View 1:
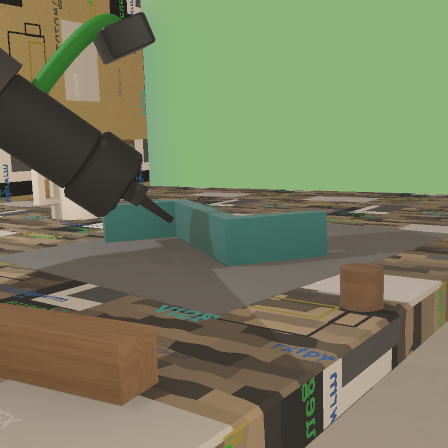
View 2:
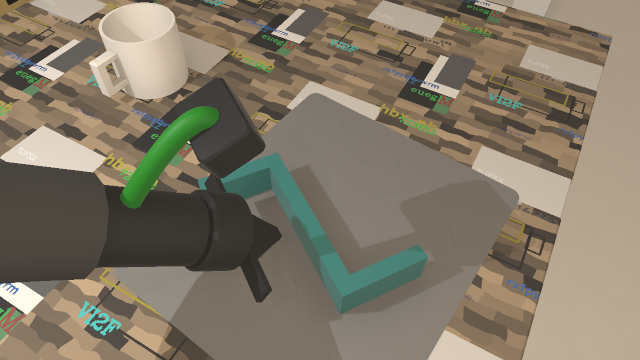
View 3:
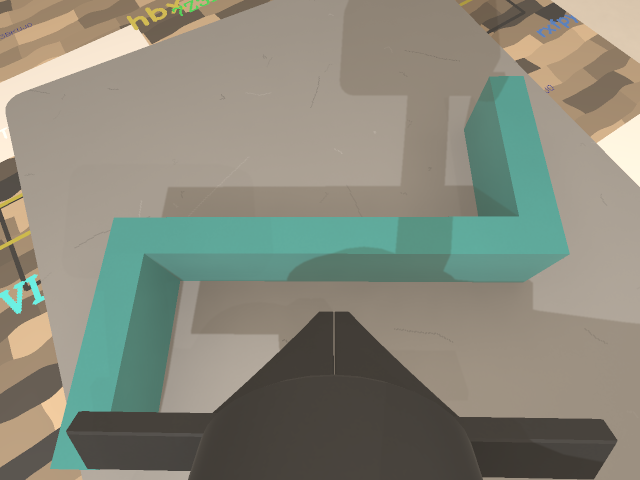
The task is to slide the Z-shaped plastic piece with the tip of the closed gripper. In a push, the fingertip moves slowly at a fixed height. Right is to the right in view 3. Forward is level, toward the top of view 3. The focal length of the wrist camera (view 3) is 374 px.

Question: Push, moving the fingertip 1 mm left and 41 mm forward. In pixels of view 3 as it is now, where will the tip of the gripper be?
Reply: [331, 210]

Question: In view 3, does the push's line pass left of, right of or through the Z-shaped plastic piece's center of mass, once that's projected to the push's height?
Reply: Through it

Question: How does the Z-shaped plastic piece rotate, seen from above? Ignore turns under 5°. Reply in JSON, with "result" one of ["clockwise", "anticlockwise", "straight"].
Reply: {"result": "straight"}

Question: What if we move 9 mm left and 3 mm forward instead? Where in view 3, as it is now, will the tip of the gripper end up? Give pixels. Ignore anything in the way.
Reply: [308, 308]

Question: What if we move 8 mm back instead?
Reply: [334, 338]

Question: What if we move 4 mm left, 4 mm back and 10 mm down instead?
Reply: [322, 333]

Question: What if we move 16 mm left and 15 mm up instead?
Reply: [283, 307]

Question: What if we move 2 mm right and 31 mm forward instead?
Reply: [337, 234]

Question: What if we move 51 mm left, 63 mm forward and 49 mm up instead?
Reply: [157, 69]
